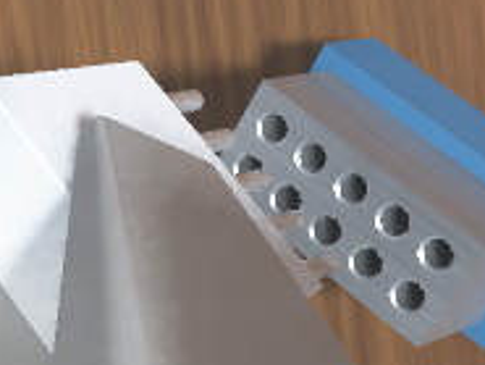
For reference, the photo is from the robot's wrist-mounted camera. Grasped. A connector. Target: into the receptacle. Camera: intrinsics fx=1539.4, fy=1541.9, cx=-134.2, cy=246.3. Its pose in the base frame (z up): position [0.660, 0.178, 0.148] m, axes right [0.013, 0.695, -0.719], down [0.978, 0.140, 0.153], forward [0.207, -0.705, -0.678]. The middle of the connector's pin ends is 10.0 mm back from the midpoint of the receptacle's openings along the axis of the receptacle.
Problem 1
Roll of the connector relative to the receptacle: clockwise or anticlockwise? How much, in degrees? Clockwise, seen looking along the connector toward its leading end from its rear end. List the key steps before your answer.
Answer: Across its leading end, its midline runs from (172, 111) to (319, 289)
Matched to the receptacle, that would run from (160, 129) to (334, 271)
So it's rolled about 12° clockwise
Answer: 12° clockwise
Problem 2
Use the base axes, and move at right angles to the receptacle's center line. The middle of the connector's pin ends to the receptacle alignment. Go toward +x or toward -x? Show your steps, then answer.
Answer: Move toward the bottom of the picture ≈ 3.4 mm, along [0.94, 0.33, 0.00]
Move away from the viewer ≈ -3.3 mm, along [0.33, -0.94, 0.00]
x: 3.4 × 0.94 + -3.3 × 0.33 = 2.1 mm
Answer: +x
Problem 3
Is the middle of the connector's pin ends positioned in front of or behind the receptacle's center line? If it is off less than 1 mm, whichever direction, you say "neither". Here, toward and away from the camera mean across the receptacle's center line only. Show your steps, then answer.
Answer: Leading end at (243, 197), receptacle at (338, 210)
Gap along the axis ≈ 10.0 mm
Pushed straight in, it lands at (300, 184)
Its miss has a component of 30.3 px away from the viewer
Scale that way ≈ 9.21 px/mm
Offset = 30.3 / 9.21 = 3.3 mm
Answer: behind
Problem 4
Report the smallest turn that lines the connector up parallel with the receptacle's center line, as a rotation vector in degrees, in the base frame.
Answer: [0, 0, 0]
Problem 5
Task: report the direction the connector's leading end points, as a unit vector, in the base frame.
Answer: [0.00, 0.00, -1.00]
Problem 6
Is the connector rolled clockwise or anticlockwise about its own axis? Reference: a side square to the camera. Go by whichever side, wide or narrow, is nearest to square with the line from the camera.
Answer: anticlockwise
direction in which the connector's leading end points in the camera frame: [0.72, -0.15, 0.68]
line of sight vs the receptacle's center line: 30°
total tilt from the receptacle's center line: 0°
